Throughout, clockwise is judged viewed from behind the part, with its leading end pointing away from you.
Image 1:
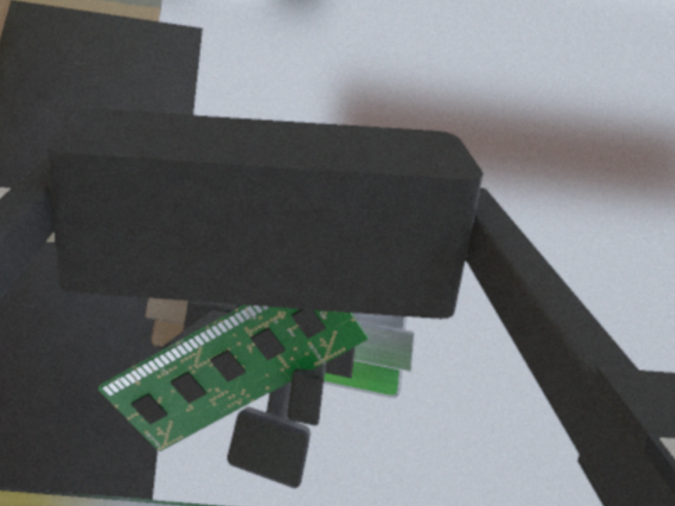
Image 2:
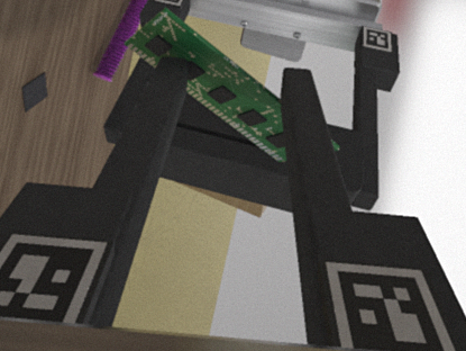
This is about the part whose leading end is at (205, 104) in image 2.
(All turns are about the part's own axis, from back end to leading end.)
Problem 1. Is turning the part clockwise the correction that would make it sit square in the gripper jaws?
No

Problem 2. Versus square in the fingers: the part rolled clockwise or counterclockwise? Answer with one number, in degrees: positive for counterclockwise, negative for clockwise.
-21
